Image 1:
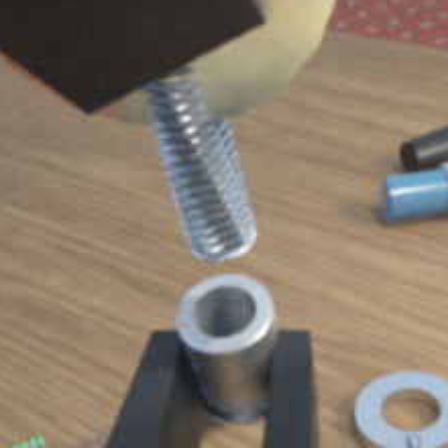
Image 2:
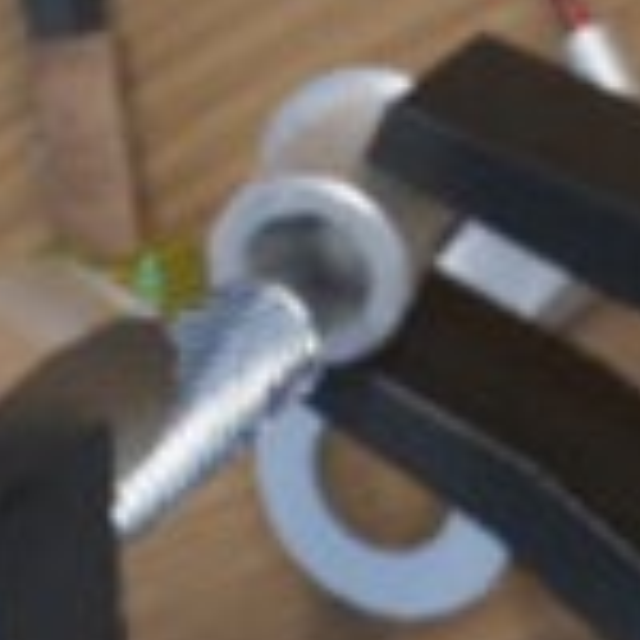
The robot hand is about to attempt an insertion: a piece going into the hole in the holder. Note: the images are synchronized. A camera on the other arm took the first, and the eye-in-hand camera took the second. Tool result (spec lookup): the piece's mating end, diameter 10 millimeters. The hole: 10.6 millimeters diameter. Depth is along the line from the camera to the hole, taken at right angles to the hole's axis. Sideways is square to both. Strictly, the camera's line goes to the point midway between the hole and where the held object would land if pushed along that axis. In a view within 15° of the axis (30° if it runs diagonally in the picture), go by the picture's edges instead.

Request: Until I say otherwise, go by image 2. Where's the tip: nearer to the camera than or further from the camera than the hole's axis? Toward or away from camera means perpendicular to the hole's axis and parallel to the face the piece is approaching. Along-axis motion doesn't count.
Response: Nearer
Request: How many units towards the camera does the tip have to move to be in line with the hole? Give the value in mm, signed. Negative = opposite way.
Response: -3.0
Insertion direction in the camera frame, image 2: [0.25, -0.40, 0.88]
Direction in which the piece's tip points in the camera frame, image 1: [0.08, 0.76, 0.65]
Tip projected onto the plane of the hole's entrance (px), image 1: (242, 311)
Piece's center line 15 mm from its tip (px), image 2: (150, 427)
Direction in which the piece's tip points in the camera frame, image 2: [0.47, -0.36, 0.81]
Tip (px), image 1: (224, 241)
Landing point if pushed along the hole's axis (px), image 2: (320, 243)
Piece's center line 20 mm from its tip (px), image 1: (189, 118)
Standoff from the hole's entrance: 17.7 mm
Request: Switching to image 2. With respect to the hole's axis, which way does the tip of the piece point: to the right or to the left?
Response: Right
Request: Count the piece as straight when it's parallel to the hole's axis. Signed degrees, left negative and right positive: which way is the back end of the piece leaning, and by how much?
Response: -12°
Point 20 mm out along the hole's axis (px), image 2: (236, 388)
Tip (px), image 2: (260, 340)
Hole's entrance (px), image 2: (306, 275)
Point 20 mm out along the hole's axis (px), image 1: (200, 231)
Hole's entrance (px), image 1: (224, 311)
